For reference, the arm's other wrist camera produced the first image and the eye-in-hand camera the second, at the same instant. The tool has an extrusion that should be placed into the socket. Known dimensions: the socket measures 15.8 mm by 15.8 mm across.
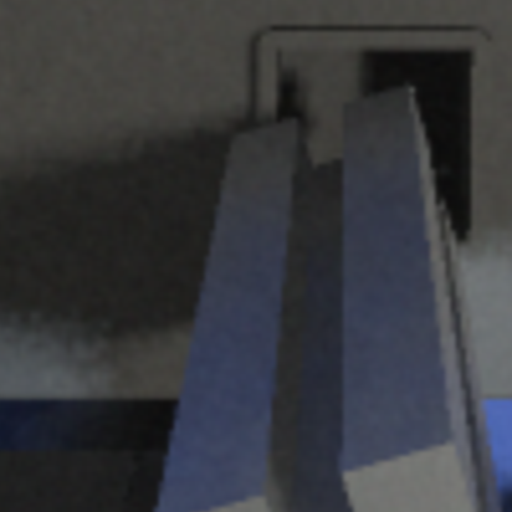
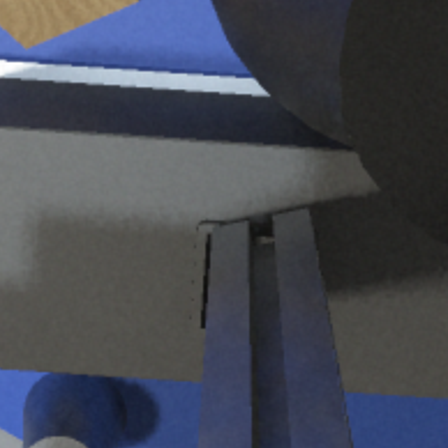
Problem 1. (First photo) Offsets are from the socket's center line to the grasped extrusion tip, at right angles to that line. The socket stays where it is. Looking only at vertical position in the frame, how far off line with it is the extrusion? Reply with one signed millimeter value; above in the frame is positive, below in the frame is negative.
-4 mm
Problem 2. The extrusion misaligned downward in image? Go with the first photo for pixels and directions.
Yes
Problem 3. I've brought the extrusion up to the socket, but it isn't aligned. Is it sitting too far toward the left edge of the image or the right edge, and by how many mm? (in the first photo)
The left edge, 2 mm
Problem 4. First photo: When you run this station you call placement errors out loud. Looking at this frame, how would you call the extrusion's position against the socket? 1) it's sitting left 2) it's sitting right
1
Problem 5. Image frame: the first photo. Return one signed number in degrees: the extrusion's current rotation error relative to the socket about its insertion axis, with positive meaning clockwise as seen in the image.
-16
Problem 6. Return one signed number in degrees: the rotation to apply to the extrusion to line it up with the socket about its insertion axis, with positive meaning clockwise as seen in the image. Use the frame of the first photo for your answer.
16
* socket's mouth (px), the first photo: x=374, y=146
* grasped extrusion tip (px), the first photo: x=347, y=197
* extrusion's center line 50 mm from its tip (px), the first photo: x=347, y=351
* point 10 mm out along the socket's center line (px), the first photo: x=375, y=170
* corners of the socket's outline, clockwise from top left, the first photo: x=276, y=49, x=472, y=49, x=469, y=242, x=278, y=241
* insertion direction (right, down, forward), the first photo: [0.00, -0.32, 0.95]
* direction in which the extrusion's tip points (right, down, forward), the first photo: [0.00, -0.32, 0.95]
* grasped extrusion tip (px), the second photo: x=270, y=263
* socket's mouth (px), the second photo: x=254, y=284
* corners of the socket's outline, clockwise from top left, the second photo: x=206, y=233, x=309, y=240, x=300, y=334, x=200, y=327
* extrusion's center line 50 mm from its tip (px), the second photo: x=279, y=399
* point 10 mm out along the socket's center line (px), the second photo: x=254, y=307
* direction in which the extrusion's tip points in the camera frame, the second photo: [0.01, -0.33, 0.94]
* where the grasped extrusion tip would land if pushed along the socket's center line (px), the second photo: x=270, y=261
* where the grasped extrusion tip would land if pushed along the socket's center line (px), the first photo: x=347, y=195
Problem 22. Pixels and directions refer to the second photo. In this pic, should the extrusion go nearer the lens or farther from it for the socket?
Farther
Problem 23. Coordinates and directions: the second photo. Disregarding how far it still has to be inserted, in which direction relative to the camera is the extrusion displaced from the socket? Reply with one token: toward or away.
toward
